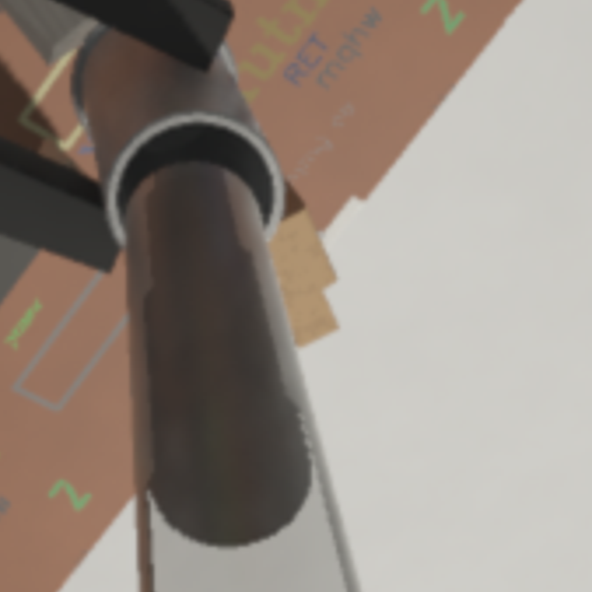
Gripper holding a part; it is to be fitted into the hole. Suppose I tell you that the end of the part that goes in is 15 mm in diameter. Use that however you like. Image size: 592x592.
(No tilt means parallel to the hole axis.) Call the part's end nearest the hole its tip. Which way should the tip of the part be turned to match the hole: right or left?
Left
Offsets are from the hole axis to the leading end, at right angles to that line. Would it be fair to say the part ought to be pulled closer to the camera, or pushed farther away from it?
pushed
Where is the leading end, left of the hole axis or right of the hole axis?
Left
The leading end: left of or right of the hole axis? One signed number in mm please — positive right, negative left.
-1.4
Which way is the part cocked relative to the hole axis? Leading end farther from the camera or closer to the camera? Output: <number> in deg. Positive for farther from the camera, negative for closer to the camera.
2
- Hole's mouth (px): [195, 198]
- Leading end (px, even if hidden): [192, 224]
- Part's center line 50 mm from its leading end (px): [222, 421]
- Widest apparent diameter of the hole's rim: 160 px
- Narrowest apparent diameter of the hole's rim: 150 px
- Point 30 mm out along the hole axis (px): [230, 295]
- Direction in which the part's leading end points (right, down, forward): [-0.10, -0.38, 0.92]
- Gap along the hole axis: 10.5 mm
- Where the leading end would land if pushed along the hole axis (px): [181, 194]
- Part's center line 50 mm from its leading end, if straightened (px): [260, 425]
